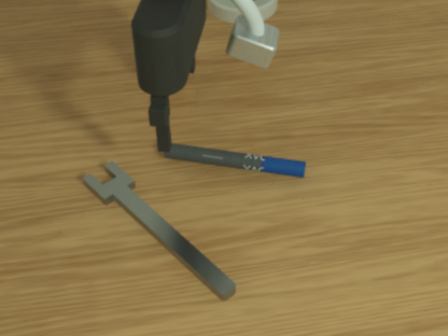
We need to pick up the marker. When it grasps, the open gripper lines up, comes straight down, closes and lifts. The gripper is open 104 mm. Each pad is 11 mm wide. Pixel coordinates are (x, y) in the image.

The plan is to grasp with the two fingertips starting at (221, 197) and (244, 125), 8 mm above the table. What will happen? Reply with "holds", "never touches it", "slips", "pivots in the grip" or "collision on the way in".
holds
